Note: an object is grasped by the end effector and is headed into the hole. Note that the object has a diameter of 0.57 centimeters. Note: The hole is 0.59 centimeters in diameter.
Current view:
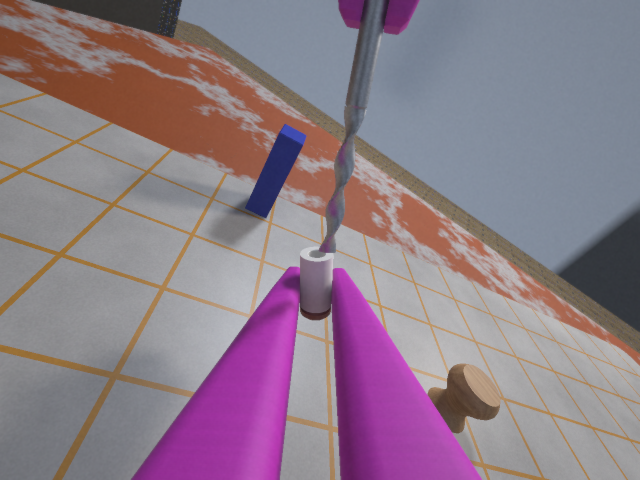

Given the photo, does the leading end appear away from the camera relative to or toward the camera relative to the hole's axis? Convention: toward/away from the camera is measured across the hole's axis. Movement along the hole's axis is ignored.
toward

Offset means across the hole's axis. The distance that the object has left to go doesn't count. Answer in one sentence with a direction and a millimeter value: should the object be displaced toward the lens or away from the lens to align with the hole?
It should be displaced 7.5 mm away from the lens.
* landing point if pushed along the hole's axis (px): (326, 264)
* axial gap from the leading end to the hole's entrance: 4.7 mm
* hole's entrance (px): (316, 253)
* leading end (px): (327, 251)

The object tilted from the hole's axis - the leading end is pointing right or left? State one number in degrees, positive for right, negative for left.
-8

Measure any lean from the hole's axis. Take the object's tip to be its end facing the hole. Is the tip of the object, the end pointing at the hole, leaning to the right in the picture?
No
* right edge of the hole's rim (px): (325, 253)
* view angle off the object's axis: 64°
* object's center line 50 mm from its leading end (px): (362, 71)
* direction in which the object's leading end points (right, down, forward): [-0.16, 0.90, 0.40]
